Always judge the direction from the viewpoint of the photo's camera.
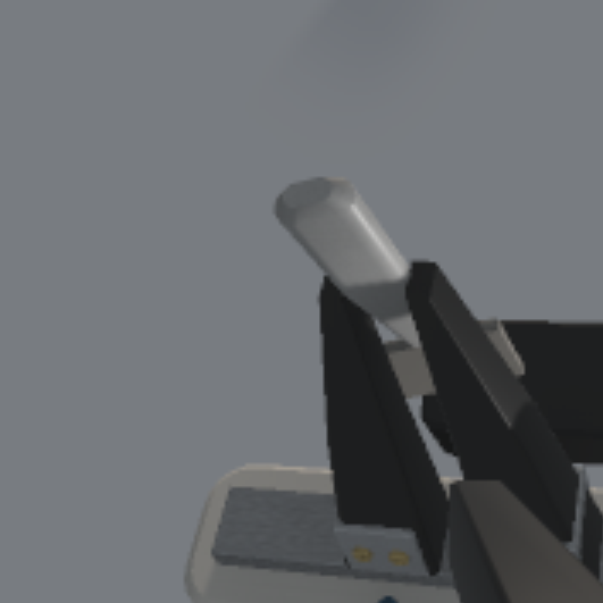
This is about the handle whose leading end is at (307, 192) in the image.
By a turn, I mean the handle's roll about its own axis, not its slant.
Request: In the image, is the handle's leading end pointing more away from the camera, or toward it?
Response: Toward
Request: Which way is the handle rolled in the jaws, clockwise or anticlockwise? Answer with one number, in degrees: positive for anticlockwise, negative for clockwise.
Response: 15
